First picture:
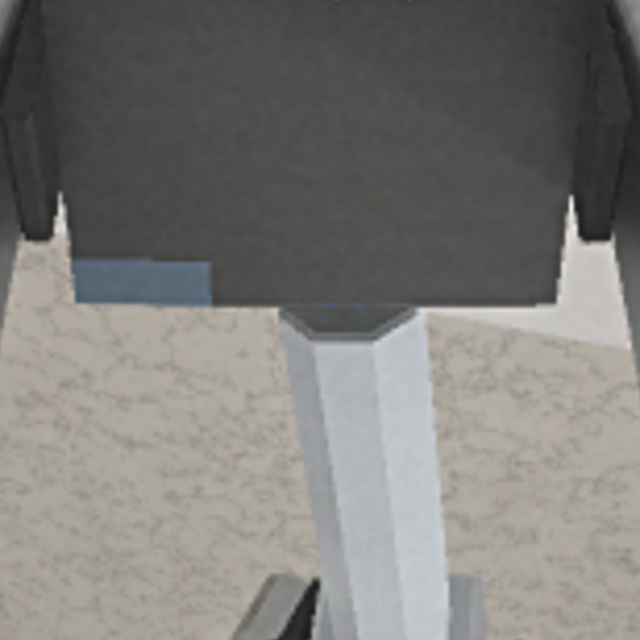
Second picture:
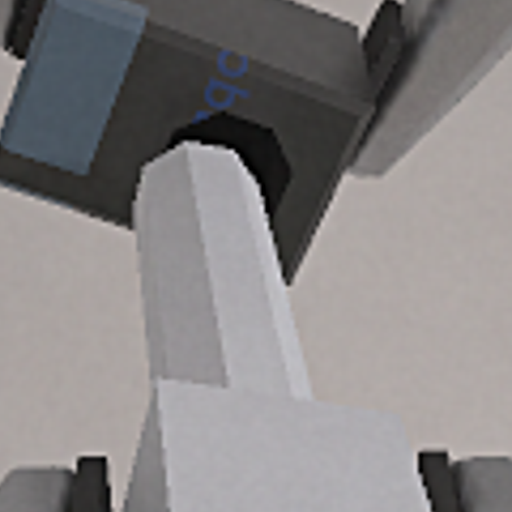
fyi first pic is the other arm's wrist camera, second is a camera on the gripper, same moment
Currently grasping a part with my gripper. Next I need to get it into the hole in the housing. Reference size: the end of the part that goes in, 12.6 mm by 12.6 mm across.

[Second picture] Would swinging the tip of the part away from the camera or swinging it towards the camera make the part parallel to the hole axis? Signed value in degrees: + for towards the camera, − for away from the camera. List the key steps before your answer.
If it were straight, the part would be seen about 24° from end-on
It's seen about 27° from end-on
Its rear end leans 27 - 24 = 3° away from the camera, so its tip points towards the camera
So: -3

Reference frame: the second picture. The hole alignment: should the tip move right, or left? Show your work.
Tip at (195, 195), hole at (223, 174)
Gap along the axis ≈ 8.5 mm
Pushed straight in, it lands at (197, 164)
Its miss has a component of 26.8 px left
Scale that way ≈ 8.9 px/mm
Offset = 26.8 / 8.9 = 3.0 mm
So: right

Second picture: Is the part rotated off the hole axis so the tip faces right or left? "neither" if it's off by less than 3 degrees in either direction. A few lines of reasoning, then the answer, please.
Tip at (195, 195)
50 mm back along its center line: (245, 476)
If it were straight, that would be at (178, 459)
The difference has a component of 67.9 px right
At about 12.64 px/mm, that's 67.9 / 12.64 = 5.4 mm
Its rear end leans asin(5.4 / 50) = 6° that way, so its tip points left
So: left

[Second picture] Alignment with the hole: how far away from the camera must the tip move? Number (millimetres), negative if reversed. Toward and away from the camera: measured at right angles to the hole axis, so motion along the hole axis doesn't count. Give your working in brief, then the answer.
The second picture: tip at (195, 195), hole at (223, 174)
The first picture: tip at (349, 291), hole at (388, 215)
Let g be the gap along the axis, d the offset away from the second picture's camera, and s the offset to the right in the second picture
s ≈ -3.0 mm
In the second picture it looks 2.2 mm out along the axis: 0.4 g + 0.92 d + 0.02 s = 2.2
In the first picture it looks 7.0 mm out along the axis: 0.8 g - 0.58 d + 0.16 s = 7.0
Solving: g = 8.5 mm, d = -1.2 mm
So: 1.2
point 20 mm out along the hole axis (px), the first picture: (381, 382)
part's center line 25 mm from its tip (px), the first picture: (373, 478)
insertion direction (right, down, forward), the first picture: [0.01, -0.87, -0.49]
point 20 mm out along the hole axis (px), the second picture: (221, 254)
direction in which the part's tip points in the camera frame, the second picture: [-0.11, -0.62, 0.77]
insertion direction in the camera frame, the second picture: [-0.01, -0.60, 0.80]
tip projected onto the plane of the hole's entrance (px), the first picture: (351, 217)

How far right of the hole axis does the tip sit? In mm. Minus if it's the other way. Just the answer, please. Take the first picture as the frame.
-3.2

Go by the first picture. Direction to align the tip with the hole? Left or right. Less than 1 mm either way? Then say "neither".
right
